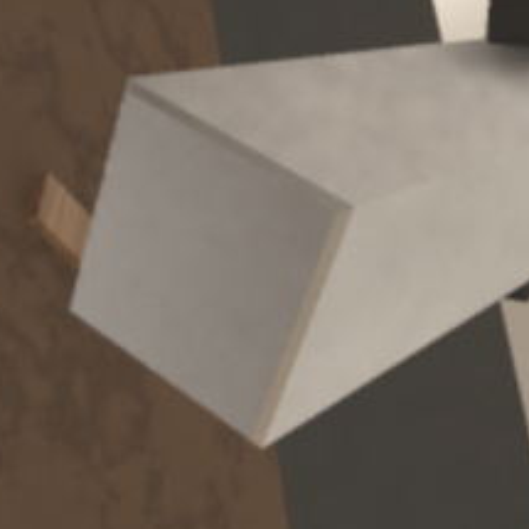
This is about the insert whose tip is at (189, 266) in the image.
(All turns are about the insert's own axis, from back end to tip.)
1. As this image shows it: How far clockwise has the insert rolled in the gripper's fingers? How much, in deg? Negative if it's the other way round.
19

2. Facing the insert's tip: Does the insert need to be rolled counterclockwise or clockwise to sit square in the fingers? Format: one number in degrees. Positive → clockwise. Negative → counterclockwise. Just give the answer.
-19

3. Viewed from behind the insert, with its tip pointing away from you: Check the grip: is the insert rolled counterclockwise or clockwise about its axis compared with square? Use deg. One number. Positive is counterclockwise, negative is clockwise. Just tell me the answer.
19

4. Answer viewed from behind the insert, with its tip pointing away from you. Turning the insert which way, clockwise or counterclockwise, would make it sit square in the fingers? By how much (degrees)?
19 deg clockwise
